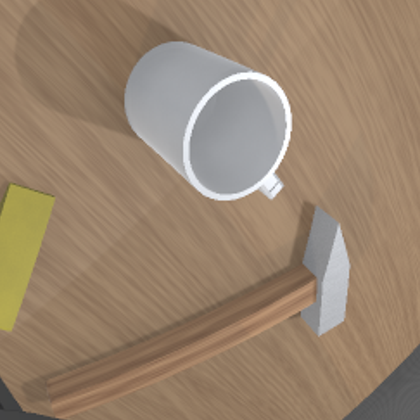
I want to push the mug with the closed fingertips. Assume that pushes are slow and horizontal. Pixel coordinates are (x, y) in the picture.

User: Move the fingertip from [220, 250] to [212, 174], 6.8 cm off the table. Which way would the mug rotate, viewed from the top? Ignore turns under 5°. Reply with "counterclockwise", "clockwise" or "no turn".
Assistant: clockwise
